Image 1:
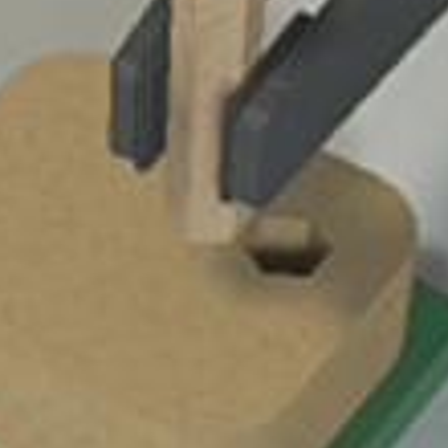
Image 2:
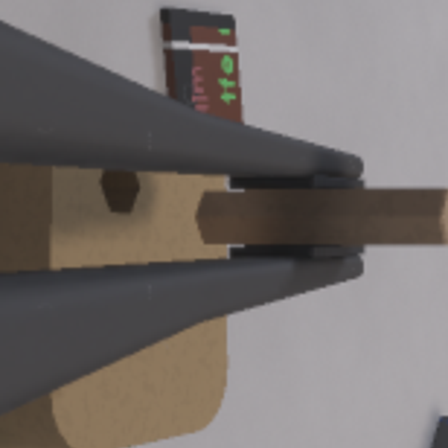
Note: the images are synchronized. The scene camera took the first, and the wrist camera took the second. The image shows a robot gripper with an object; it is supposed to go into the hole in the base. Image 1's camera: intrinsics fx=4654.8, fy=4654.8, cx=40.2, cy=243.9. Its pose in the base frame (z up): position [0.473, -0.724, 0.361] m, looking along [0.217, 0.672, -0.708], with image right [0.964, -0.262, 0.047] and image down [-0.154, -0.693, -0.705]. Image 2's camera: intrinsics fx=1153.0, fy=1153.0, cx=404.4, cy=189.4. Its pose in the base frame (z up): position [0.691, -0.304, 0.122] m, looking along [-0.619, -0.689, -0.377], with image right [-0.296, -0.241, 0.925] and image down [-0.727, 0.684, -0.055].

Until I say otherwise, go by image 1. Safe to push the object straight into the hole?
No. Tilt the object's tail end 2.2° right, pivoting on its tip. Turn it 3.1° clockwise, as seen from its tail end. Shift the object 8 mm right and 6 mm away from the camera. Then slide it straight in.
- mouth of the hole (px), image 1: (286, 246)
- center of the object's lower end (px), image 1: (208, 218)
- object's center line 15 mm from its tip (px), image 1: (214, 107)
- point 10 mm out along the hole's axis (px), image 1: (294, 177)
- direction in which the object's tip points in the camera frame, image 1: [-0.01, 0.72, 0.69]
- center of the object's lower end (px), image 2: (209, 217)
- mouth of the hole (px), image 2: (120, 184)
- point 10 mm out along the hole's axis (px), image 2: (180, 180)
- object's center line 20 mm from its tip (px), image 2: (332, 216)
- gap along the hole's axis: 9 mm
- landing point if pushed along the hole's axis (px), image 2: (157, 219)
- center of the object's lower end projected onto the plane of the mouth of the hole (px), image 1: (201, 280)
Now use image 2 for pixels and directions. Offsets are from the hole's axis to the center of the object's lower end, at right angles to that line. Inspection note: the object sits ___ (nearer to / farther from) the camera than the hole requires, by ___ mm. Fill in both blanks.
Farther from, 9 mm
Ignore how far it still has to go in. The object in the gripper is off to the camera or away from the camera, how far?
Away from the camera, 9 mm.
